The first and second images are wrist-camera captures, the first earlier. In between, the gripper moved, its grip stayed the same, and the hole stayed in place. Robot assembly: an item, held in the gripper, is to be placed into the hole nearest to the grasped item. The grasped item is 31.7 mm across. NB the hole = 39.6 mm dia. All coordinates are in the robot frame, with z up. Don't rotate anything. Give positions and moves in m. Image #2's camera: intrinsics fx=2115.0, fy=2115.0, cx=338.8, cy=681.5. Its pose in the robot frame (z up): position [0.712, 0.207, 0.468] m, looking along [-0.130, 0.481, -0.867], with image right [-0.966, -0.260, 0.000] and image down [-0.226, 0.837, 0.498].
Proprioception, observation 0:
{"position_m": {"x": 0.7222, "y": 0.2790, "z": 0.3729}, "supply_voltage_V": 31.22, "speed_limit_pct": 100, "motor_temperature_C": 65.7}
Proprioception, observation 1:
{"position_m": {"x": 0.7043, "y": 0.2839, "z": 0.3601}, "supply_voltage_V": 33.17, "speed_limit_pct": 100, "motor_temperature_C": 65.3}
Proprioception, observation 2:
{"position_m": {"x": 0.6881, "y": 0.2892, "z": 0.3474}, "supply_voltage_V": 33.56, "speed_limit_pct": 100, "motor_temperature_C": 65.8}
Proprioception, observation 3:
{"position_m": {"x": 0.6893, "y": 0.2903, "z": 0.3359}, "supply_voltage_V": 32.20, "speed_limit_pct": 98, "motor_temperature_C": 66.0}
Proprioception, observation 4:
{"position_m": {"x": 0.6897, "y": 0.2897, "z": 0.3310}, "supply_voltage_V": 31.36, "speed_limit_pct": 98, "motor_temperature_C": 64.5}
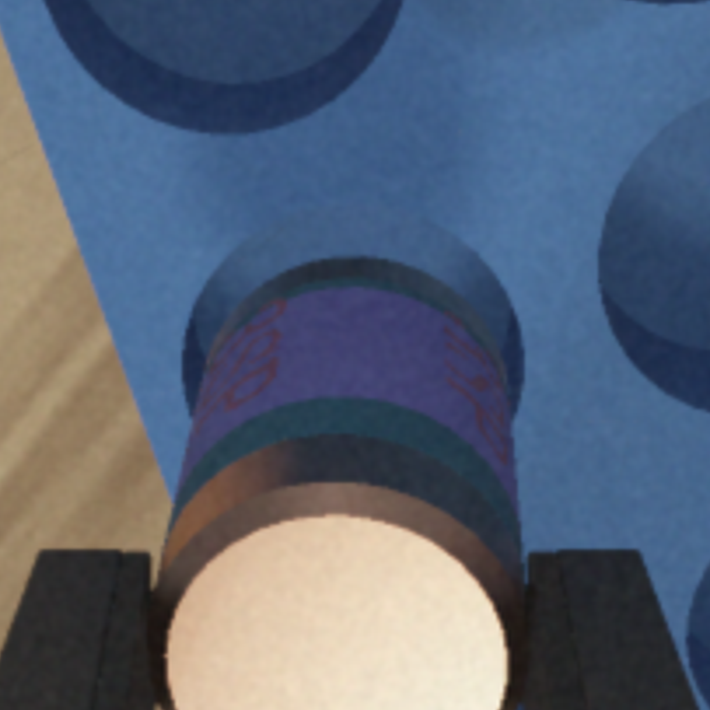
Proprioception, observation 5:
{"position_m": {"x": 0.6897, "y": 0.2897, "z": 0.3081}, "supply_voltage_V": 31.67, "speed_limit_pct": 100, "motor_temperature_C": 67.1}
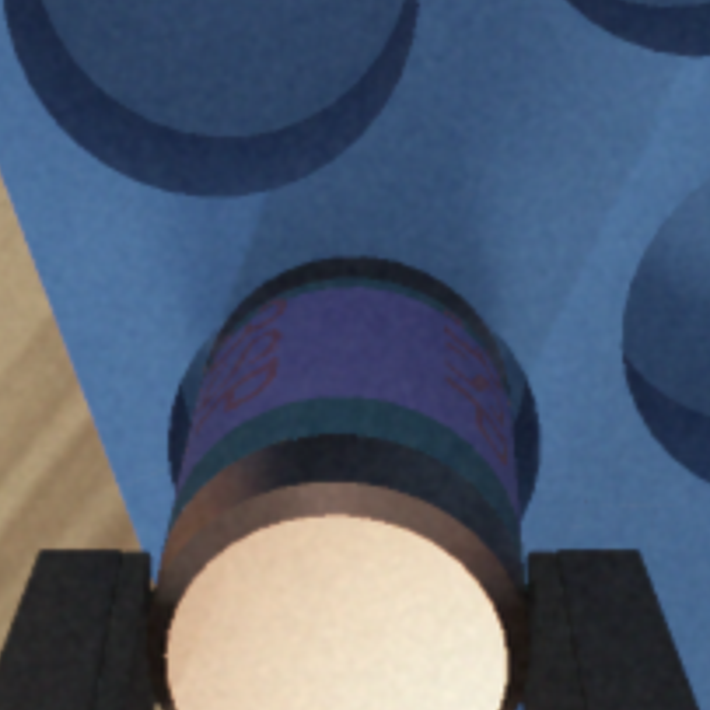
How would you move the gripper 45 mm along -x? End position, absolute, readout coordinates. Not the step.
{"x": 0.6447, "y": 0.2897, "z": 0.3081}
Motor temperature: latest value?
67.1 C
